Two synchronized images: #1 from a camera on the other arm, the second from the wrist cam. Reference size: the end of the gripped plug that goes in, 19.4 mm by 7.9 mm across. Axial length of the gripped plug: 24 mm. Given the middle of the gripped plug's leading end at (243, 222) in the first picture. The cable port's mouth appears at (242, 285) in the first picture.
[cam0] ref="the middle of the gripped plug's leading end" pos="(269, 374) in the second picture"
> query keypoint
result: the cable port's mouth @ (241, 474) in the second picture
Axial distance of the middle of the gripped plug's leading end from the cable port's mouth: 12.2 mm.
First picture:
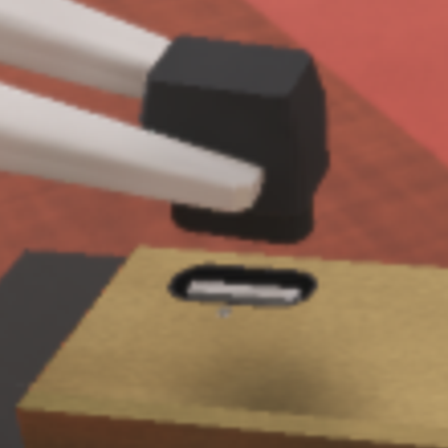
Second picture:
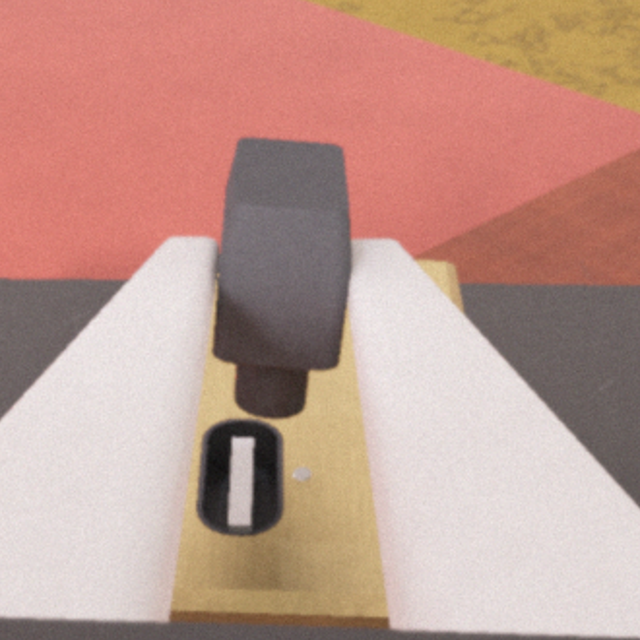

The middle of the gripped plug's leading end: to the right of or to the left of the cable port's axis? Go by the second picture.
Right
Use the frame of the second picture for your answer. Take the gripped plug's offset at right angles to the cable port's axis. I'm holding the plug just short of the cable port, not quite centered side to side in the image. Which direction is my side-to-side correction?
Leftward.
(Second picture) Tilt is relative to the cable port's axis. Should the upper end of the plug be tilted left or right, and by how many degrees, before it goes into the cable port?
Left, 5 degrees
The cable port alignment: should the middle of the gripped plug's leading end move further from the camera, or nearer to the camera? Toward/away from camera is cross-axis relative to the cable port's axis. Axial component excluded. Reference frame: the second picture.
Nearer
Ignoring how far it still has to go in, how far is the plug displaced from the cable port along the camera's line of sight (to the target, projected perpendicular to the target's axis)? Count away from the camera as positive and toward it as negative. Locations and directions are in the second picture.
+2.8 mm
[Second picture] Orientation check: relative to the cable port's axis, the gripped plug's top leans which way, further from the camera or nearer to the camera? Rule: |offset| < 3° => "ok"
Further
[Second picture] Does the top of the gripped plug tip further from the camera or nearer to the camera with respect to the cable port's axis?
Further
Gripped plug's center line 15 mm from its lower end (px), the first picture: (235, 128)
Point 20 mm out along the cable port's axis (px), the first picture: (223, 158)
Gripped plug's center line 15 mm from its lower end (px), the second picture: (282, 254)
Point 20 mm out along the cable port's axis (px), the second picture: (240, 329)
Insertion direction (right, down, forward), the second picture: [0.03, 0.84, 0.54]
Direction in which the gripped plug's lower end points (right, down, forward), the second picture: [-0.05, 0.88, 0.47]
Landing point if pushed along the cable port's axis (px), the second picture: (269, 459)
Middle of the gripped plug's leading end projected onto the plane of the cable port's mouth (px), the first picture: (254, 299)
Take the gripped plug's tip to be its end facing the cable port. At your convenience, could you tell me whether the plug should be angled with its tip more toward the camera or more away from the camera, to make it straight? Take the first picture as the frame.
Toward
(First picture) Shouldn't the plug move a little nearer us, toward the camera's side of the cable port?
No
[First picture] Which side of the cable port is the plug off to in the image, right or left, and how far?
Right, 1.3 mm
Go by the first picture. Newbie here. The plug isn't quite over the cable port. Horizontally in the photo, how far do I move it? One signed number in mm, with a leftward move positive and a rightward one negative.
+1.3 mm
